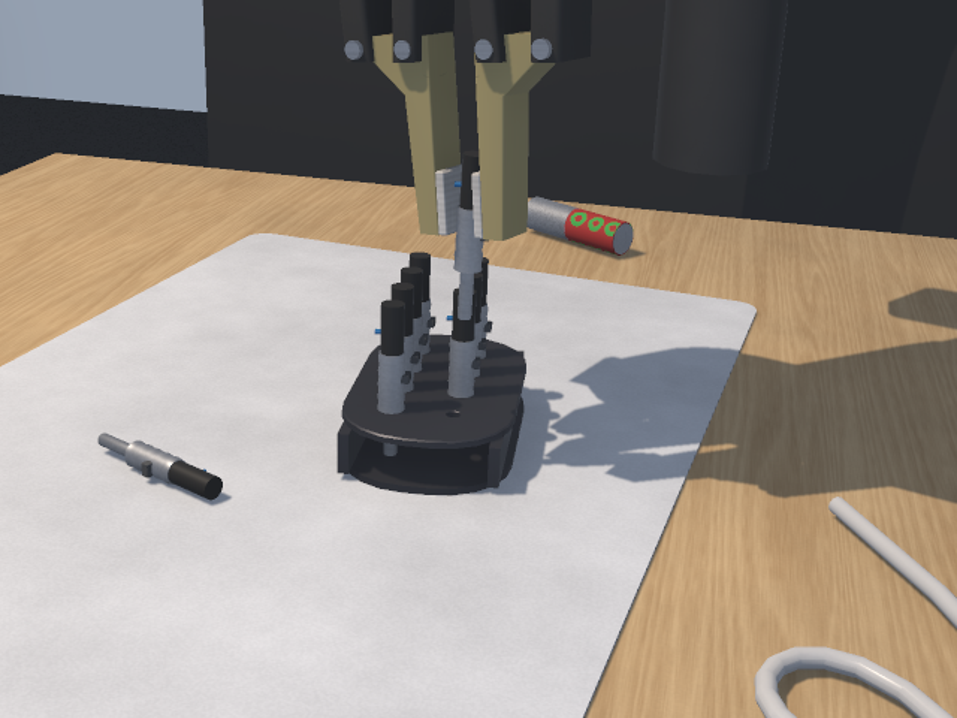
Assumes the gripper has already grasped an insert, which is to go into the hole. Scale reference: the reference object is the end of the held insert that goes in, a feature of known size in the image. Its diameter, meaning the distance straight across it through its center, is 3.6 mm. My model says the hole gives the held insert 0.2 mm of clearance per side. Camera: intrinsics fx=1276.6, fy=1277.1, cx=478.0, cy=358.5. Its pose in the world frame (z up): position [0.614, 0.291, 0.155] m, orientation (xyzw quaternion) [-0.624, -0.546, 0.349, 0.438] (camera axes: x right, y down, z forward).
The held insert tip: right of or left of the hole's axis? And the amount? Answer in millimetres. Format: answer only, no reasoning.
1.8 mm right
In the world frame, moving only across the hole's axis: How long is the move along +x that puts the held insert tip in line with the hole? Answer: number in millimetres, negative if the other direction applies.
-1.0
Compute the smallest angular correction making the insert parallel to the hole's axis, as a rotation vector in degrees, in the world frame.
[1, -1, 0]
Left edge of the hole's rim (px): [446, 413]
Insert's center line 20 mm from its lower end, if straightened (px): [467, 242]
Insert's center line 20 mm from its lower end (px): [469, 243]
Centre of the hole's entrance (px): [453, 414]
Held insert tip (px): [464, 317]
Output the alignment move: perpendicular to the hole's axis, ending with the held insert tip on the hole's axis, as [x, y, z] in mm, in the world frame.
[-1.0, -1.6, 0.0]
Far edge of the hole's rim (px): [453, 411]
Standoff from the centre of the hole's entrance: 27.5 mm
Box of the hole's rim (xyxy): [446, 411, 461, 417]
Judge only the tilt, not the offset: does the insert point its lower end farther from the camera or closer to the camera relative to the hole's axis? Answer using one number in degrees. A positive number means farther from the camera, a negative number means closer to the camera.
1
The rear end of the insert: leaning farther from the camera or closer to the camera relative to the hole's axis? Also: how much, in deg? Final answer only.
1° closer
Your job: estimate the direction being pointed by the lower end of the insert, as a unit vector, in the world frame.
[-0.02, -0.02, -1.00]
